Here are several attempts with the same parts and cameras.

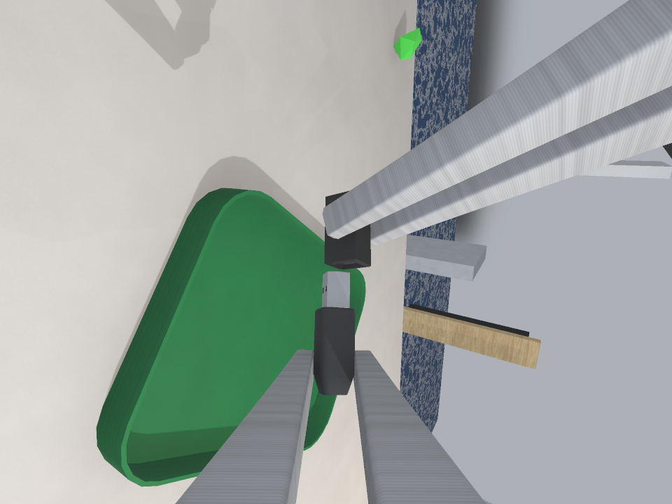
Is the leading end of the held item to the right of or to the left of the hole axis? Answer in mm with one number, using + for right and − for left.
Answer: -4
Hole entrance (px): [347, 265]
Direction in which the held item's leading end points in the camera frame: [0.02, -0.96, 0.28]

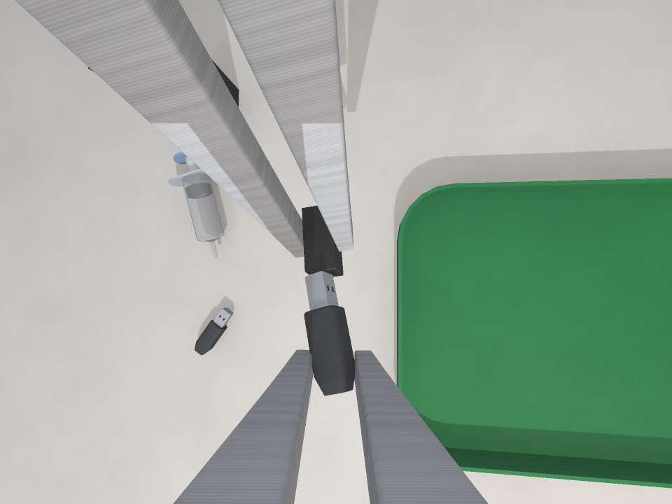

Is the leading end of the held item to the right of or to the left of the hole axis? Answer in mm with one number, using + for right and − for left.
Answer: -2
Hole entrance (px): [324, 274]
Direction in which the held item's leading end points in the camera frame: [-0.18, -0.93, 0.32]

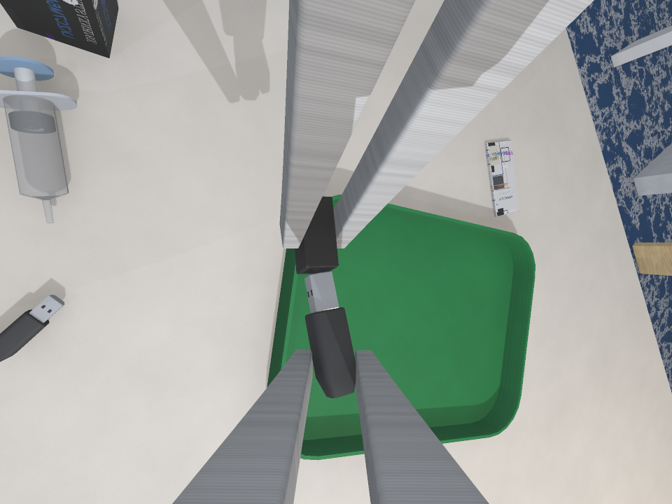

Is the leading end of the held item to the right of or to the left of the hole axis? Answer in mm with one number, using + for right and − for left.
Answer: 0
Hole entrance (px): [317, 270]
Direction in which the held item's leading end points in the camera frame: [-0.20, -0.96, 0.19]

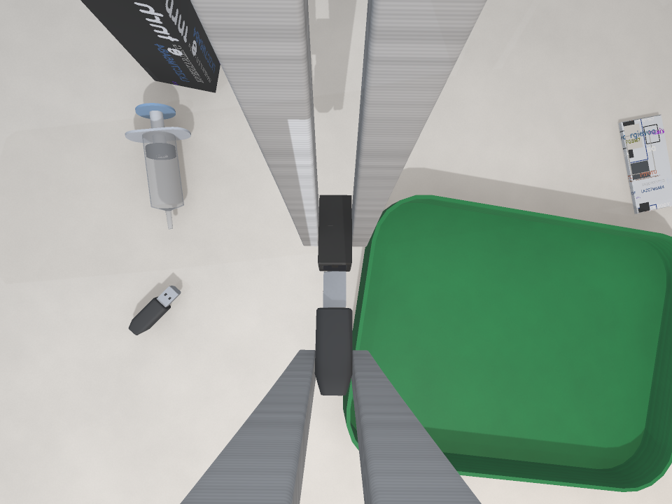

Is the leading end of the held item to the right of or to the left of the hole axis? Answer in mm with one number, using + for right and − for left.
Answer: 0
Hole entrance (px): [334, 268]
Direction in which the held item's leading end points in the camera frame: [0.01, -0.96, 0.26]

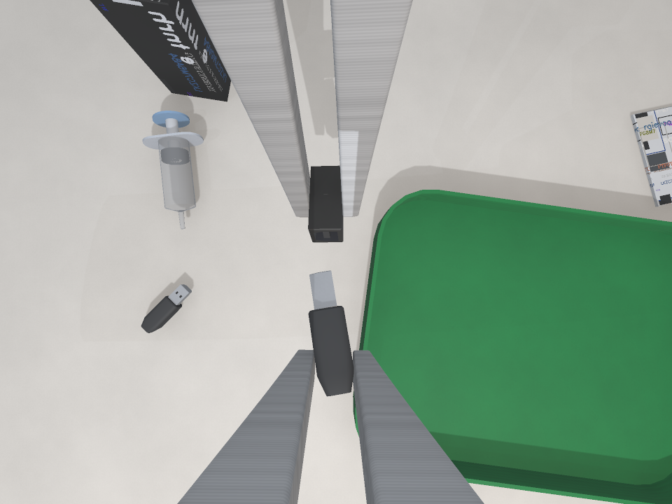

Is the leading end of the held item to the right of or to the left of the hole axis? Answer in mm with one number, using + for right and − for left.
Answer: -2
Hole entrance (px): [326, 236]
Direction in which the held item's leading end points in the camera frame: [-0.16, -0.95, 0.28]

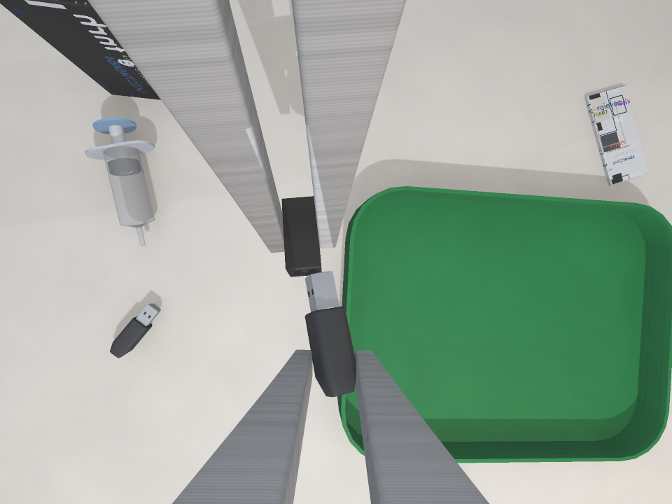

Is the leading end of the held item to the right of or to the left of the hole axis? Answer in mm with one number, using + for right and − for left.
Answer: +4
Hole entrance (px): [304, 272]
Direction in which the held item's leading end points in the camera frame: [-0.19, -0.95, 0.24]

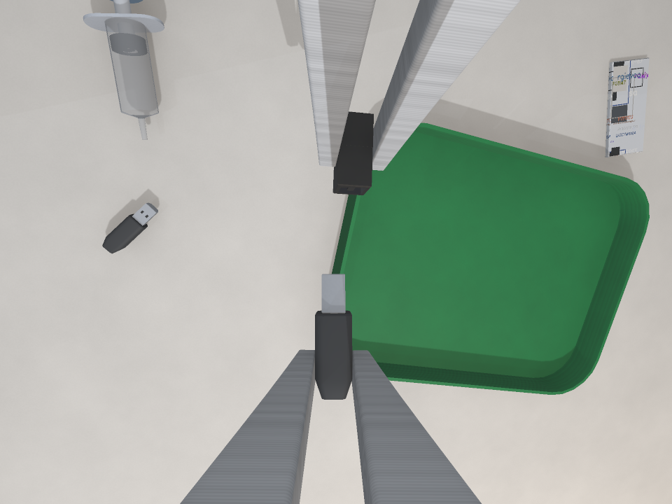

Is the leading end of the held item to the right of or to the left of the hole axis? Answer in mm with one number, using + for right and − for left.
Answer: -5
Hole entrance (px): [351, 190]
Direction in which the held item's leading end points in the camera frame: [0.00, -1.00, 0.06]

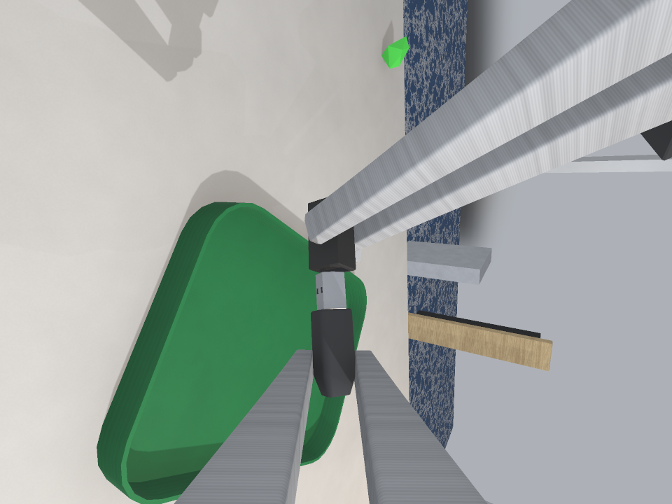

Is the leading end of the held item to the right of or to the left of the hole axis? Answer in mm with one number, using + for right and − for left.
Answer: -1
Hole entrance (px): [332, 270]
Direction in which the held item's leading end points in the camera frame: [-0.06, -0.98, 0.21]
